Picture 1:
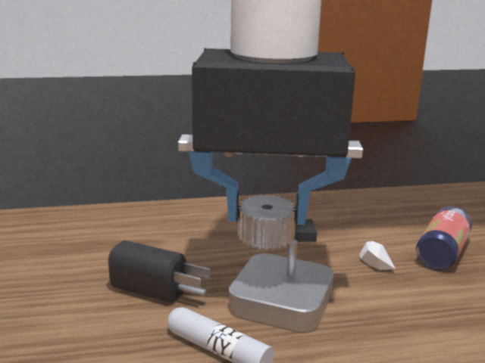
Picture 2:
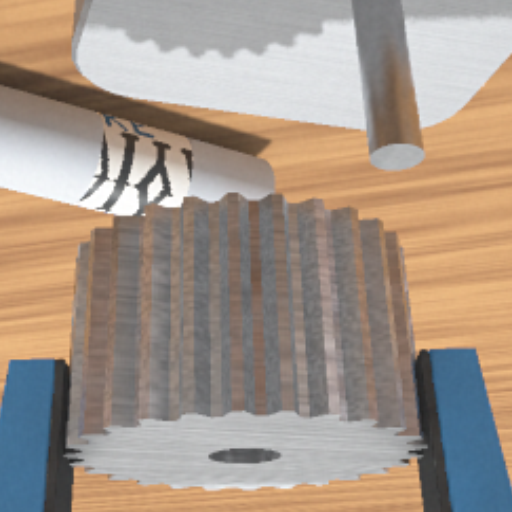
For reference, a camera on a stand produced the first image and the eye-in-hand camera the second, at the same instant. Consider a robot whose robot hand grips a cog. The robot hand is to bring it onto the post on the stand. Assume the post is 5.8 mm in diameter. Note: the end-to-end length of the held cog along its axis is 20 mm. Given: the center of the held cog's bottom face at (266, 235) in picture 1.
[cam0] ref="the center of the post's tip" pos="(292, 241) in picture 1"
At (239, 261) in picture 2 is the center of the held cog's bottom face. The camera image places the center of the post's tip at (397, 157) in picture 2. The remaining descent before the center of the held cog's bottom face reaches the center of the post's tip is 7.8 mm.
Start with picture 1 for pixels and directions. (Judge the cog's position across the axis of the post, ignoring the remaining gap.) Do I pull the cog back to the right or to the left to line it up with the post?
right
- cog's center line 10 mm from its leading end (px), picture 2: (241, 355)
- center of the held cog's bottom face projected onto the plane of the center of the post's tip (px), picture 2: (237, 194)
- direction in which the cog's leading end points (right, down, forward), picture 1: [-0.02, 0.91, 0.41]
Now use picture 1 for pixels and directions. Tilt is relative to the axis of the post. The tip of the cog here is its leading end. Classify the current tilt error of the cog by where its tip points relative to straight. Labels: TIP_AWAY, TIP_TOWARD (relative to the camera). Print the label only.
TIP_AWAY
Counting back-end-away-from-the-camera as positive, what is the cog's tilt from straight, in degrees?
-2.3 degrees
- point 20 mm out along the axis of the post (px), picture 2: (422, 346)
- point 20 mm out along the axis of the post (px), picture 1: (294, 213)
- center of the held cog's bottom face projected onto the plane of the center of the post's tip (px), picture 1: (265, 246)
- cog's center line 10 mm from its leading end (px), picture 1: (266, 220)
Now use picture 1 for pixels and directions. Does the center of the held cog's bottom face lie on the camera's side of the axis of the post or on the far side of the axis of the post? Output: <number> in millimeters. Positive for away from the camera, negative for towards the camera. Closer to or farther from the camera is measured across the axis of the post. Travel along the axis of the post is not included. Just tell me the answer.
-8.3
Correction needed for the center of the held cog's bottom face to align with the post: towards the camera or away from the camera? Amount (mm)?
8.3 mm away
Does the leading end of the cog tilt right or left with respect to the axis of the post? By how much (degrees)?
0.0 deg
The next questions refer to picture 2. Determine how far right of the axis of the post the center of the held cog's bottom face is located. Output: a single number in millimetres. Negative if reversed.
-17.7
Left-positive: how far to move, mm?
-17.7 mm
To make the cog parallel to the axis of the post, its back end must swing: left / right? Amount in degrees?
0.2 deg right
